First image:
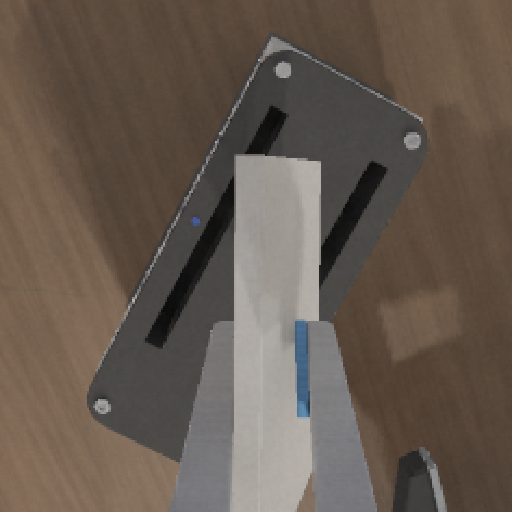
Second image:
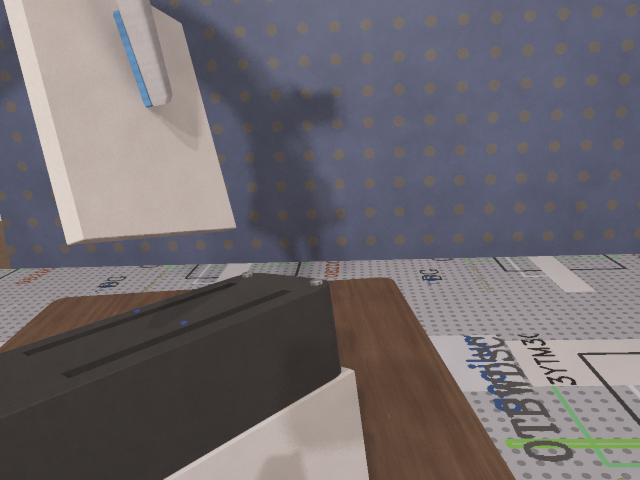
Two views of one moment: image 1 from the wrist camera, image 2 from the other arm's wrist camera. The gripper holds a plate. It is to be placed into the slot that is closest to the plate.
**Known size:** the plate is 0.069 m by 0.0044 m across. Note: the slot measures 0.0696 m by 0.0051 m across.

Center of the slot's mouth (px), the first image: (312, 282)
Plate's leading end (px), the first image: (309, 311)
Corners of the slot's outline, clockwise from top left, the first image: (371, 159), (388, 168), (257, 398), (240, 389)
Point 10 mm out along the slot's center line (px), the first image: (314, 292)
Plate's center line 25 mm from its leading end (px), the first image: (292, 330)
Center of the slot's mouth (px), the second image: (194, 326)
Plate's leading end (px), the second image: (171, 234)
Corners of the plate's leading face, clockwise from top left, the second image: (67, 245), (84, 239), (236, 227), (224, 231)
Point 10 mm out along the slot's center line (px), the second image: (188, 291)
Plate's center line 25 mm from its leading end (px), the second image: (147, 144)
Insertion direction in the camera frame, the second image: [0.14, 0.98, 0.17]
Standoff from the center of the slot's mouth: 25.8 mm
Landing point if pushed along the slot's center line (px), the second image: (188, 326)
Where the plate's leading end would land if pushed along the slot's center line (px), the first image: (304, 281)
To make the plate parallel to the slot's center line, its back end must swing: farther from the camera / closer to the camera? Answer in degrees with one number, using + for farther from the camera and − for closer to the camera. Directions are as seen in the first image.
10
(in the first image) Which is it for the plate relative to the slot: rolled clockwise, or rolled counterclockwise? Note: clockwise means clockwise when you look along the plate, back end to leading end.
Counterclockwise
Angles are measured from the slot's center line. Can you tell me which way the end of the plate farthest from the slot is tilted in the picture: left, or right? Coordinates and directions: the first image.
Left
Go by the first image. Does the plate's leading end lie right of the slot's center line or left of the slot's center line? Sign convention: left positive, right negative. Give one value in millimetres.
2.0
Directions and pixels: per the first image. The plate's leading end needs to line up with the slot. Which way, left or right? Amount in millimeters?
2.0 mm right
